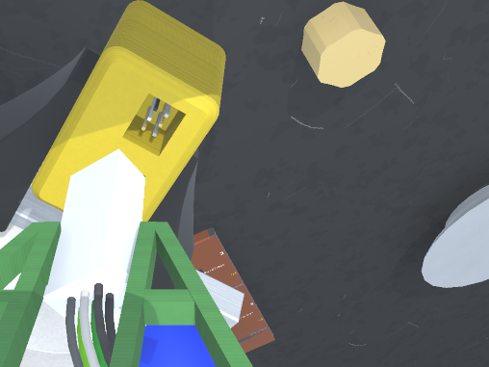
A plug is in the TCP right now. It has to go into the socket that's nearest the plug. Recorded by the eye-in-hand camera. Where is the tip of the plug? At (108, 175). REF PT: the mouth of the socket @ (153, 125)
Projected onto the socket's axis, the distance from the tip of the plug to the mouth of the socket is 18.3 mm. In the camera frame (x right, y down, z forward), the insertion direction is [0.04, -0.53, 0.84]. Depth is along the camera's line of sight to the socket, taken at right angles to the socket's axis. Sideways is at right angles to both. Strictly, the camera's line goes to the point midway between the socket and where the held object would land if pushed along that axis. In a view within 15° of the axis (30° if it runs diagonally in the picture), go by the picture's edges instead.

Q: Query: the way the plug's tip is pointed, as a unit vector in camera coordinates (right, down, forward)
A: [-0.05, -0.64, 0.77]
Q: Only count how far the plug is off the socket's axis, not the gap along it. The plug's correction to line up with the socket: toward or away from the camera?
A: Toward
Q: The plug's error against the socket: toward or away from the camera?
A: Away
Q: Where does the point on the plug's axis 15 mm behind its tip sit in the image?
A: (99, 234)
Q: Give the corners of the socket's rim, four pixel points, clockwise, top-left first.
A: (148, 93), (186, 114), (158, 156), (122, 137)
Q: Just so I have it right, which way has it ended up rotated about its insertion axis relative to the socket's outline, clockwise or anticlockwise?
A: Clockwise
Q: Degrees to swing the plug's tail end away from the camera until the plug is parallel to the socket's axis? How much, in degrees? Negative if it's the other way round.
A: -5
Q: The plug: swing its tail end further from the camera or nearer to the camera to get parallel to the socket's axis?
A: Nearer
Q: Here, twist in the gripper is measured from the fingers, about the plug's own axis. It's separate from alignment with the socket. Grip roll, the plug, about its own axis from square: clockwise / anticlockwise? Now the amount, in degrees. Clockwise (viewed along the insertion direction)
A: 32° anticlockwise
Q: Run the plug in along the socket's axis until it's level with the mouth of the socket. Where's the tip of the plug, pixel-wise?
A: (125, 127)
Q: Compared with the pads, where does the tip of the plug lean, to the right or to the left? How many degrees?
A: 3° left
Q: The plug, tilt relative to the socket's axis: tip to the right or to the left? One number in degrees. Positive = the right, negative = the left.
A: -7
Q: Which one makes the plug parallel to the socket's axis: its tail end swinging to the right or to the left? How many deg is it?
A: 7° left
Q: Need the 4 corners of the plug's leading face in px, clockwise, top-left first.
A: (71, 174), (119, 147), (145, 176), (98, 201)
